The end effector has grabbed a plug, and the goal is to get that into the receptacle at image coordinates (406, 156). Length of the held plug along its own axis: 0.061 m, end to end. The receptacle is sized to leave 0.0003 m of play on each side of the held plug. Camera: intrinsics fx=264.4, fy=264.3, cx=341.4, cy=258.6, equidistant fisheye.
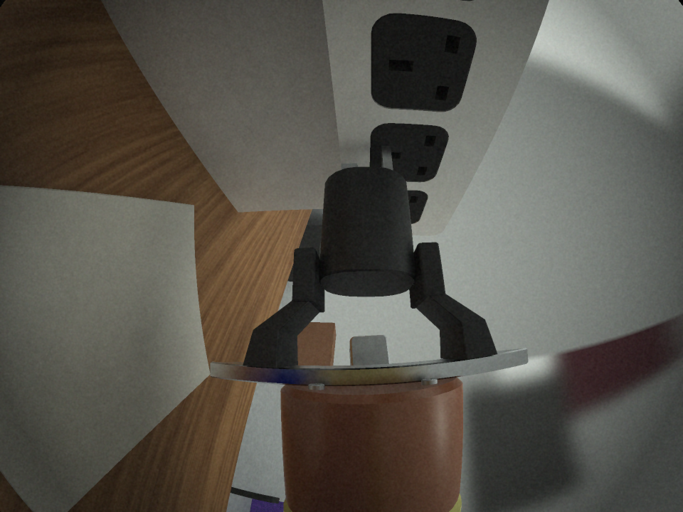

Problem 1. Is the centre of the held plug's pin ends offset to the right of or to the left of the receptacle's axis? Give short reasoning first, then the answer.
Tip at (364, 165), receptacle at (406, 156)
Gap along the axis ≈ 2.4 mm
Pushed straight in, it lands at (364, 161)
Its miss has a component of 42.6 px left
Scale that way ≈ 2.03 px/mm
Offset = 42.6 / 2.03 = 21.0 mm
So: Left
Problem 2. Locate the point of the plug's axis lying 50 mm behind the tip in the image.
(366, 260)
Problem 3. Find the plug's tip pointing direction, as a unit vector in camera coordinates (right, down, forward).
[0.02, -0.93, 0.36]
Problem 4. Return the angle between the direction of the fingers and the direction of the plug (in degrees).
3°
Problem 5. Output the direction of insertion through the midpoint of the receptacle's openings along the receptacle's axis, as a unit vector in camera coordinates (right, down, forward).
[0.03, -0.93, 0.36]
